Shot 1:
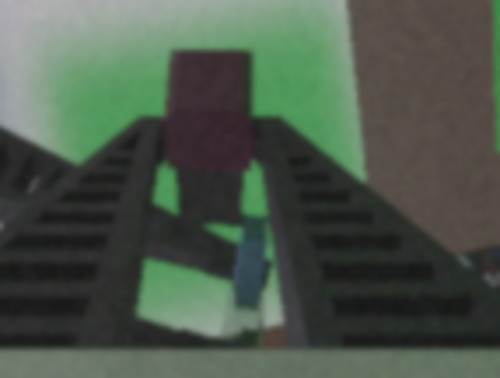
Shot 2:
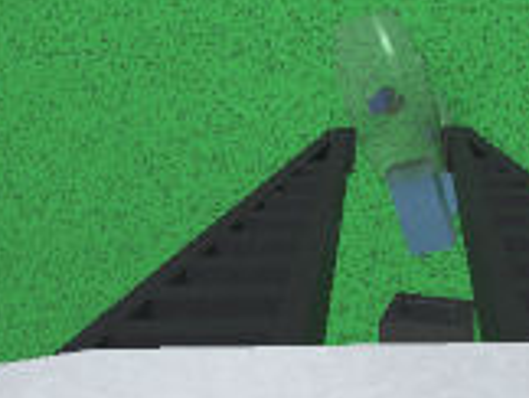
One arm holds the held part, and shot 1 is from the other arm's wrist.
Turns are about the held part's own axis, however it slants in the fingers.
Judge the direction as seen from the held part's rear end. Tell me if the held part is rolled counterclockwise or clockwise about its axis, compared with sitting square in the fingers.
Clockwise
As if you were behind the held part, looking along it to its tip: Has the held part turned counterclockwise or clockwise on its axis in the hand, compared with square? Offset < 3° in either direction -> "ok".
Clockwise
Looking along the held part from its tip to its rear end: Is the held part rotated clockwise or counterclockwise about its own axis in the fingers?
Counterclockwise
